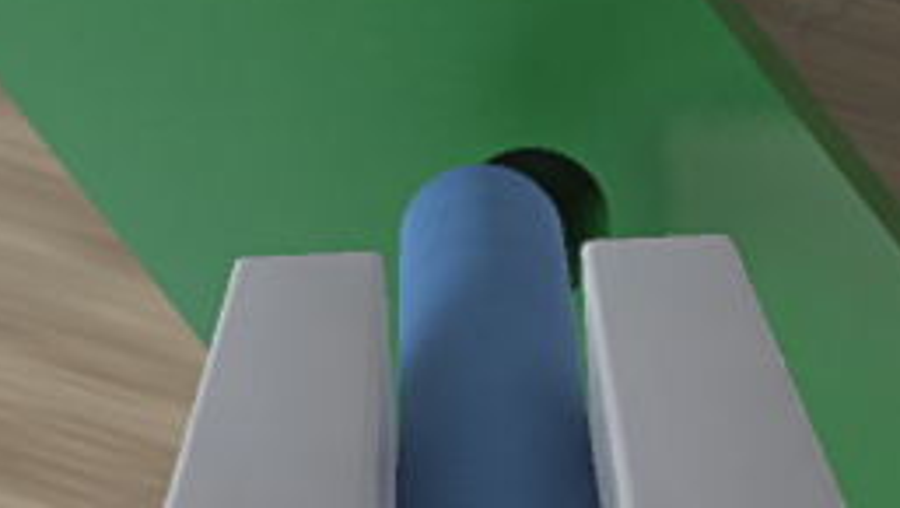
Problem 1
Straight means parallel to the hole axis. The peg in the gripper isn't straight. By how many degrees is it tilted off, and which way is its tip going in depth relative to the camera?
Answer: 8.4°, tip toward the camera
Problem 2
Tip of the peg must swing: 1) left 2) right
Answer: 2
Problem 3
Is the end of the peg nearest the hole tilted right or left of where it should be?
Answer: left
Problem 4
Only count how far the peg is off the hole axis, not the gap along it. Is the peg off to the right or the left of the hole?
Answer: It's off to the left.
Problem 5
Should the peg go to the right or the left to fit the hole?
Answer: It should go to the right.
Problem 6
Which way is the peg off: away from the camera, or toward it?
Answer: toward
